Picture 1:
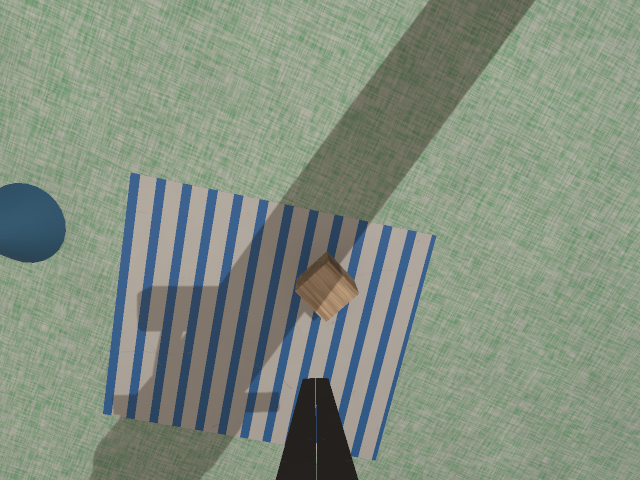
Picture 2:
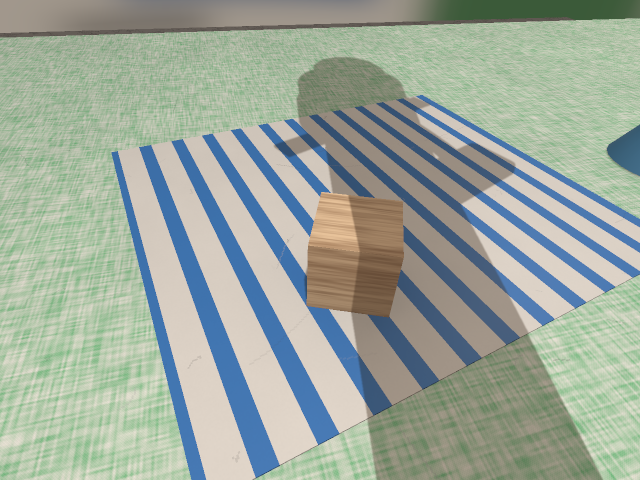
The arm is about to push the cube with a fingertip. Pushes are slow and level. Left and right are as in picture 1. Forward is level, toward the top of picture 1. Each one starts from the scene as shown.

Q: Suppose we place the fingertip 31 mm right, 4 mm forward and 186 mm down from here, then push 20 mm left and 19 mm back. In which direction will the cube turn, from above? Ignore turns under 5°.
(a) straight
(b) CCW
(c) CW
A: b

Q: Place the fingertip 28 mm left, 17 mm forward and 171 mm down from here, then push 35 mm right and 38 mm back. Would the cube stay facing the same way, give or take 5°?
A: Yes

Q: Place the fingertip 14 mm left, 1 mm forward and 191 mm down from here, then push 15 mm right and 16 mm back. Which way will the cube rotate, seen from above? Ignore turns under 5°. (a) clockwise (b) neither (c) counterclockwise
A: b

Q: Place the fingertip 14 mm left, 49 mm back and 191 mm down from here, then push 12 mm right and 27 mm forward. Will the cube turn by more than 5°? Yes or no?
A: Yes

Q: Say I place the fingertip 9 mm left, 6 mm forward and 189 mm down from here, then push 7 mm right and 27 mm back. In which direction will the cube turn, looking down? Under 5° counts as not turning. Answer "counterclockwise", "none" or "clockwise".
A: counterclockwise

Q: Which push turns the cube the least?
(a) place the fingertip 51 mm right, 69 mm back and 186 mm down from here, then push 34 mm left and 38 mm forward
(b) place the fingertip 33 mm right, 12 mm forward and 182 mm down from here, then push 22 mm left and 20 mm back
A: (a)
